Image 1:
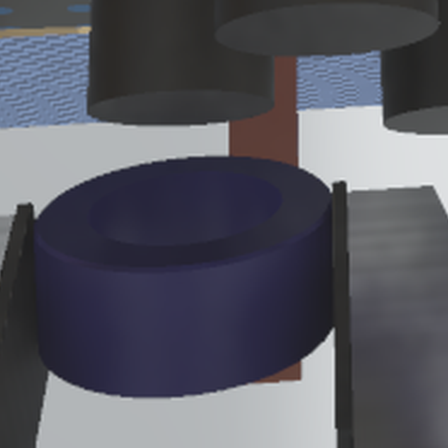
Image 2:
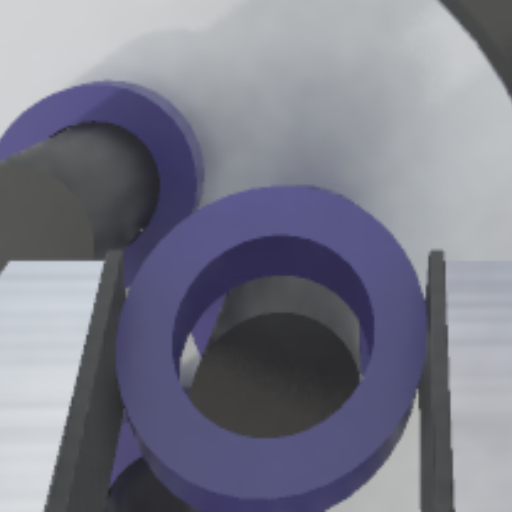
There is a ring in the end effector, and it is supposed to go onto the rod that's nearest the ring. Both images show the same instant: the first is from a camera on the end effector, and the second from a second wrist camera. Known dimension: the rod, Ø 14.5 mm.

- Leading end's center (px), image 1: (186, 206)
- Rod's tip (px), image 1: (181, 109)
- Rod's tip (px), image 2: (276, 400)
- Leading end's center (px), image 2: (275, 368)
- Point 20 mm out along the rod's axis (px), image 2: (263, 473)
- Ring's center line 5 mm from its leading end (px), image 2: (274, 350)
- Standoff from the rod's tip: 6.8 mm
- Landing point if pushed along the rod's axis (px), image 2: (278, 349)
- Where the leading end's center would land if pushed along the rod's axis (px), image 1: (187, 119)

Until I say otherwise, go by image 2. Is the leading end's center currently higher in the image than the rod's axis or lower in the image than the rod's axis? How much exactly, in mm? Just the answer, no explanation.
Higher, 4.2 mm

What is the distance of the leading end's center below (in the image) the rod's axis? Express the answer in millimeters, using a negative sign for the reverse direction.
-4.2

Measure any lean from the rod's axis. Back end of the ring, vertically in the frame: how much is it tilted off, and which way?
28°, up

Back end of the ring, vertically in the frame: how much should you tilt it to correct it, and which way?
28°, down
